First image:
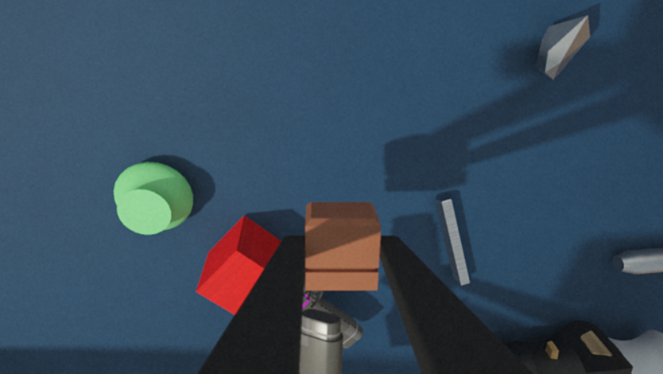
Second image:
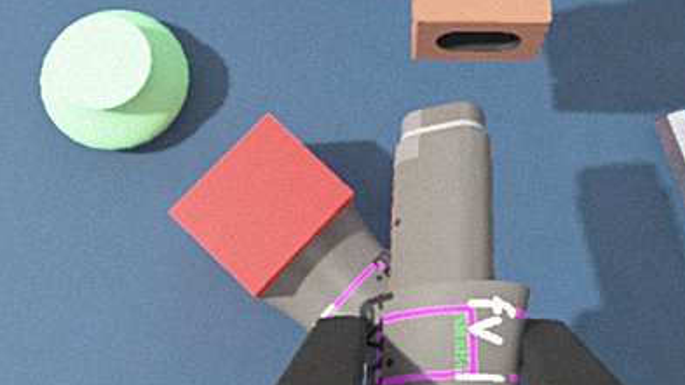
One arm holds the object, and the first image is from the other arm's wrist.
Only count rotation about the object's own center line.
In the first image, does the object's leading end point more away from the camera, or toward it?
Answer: toward

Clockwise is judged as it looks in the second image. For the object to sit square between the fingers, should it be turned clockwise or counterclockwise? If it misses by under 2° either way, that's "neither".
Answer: clockwise

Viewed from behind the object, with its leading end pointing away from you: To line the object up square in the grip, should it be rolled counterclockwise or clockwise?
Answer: clockwise
